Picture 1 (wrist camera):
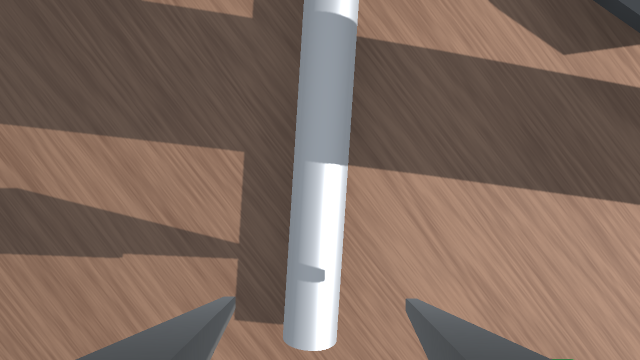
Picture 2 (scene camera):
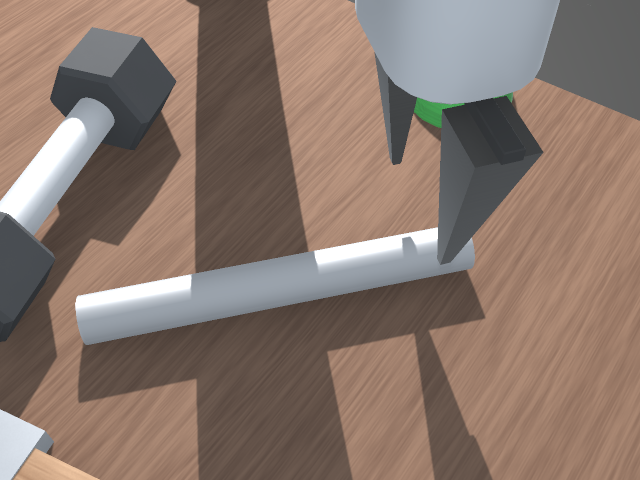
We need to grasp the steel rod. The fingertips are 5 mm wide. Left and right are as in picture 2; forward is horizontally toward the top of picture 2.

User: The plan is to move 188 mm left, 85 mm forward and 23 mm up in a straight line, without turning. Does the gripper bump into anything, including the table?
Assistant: No.
